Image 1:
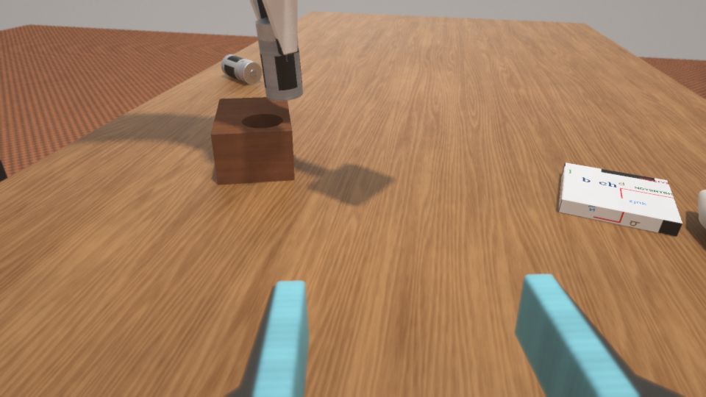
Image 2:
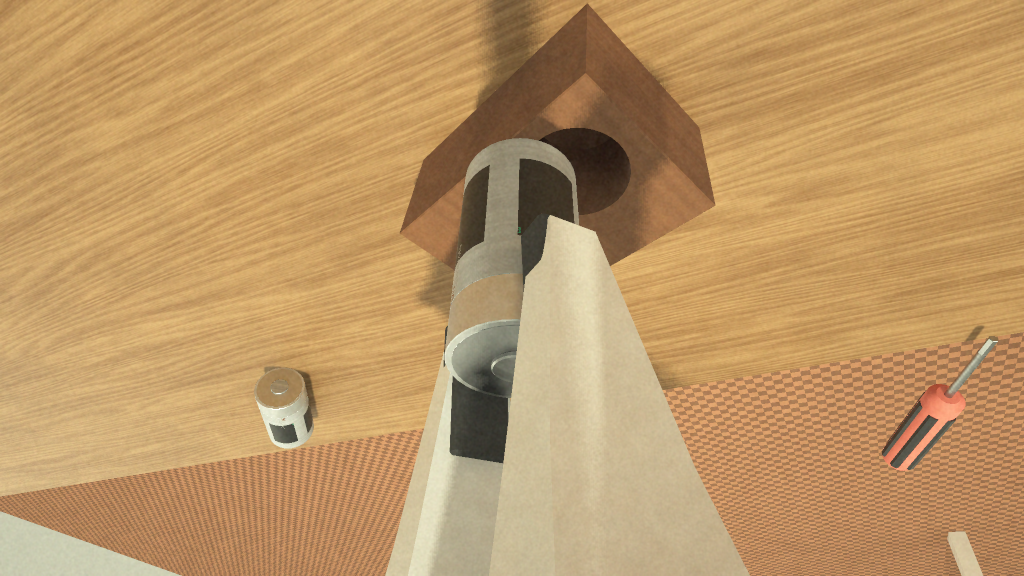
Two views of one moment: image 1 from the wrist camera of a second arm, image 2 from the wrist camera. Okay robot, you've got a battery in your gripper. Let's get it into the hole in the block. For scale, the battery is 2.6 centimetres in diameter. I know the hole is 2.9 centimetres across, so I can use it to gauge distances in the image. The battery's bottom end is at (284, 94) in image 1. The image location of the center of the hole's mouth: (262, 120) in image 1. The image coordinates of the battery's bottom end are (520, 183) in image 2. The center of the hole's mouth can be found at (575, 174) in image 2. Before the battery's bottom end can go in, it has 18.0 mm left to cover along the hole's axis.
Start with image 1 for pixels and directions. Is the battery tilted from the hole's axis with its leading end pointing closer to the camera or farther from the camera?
farther
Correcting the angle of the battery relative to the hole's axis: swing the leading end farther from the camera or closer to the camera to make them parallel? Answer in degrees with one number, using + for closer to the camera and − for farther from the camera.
+2
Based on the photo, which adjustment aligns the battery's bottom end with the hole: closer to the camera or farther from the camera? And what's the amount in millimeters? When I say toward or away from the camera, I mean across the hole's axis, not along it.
closer, 1.8 mm
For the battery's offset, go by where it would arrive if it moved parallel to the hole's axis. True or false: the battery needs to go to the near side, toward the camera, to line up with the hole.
True
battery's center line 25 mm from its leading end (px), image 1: (280, 58)
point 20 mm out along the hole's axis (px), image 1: (260, 93)
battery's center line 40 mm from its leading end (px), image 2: (517, 319)
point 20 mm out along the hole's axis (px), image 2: (574, 225)
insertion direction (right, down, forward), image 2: [0.10, -0.75, 0.65]
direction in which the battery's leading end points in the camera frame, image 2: [0.02, -0.77, 0.64]
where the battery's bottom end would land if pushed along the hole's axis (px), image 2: (526, 139)
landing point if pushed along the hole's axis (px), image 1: (286, 118)
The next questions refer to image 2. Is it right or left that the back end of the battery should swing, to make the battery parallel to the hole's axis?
left
